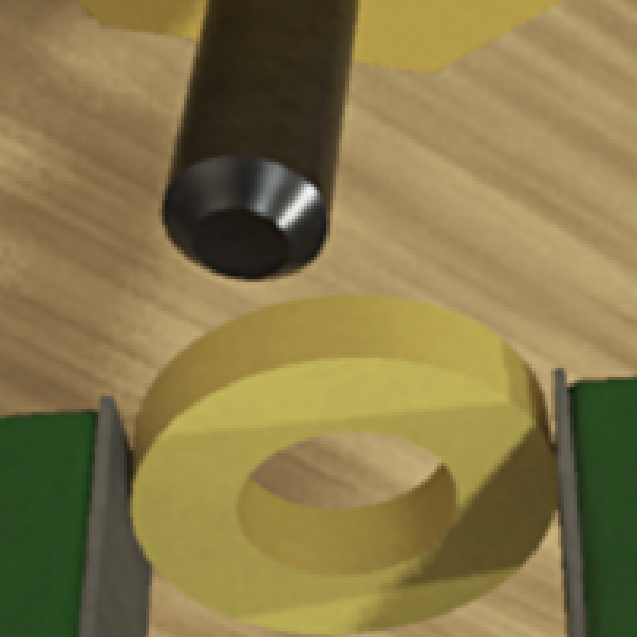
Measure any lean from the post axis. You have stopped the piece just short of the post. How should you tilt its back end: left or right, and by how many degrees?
Left, 8°

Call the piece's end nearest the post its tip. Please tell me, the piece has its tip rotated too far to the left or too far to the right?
Too far to the left.

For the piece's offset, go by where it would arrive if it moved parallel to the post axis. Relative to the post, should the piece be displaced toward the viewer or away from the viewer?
Toward the viewer

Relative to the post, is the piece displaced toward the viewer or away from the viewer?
Away from the viewer

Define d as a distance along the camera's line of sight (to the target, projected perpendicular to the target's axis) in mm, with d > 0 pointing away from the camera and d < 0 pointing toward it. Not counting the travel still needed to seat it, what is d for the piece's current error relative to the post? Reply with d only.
3.4

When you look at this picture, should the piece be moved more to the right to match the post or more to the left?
left

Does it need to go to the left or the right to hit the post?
left

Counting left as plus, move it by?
7.1 mm
